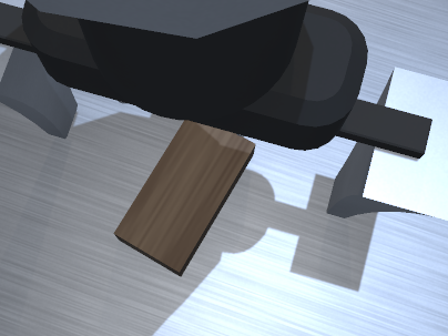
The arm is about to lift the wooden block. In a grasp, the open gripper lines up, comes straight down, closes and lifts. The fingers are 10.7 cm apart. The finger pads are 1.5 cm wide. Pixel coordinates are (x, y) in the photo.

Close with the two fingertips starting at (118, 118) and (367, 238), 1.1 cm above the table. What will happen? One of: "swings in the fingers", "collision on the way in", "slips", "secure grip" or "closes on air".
secure grip
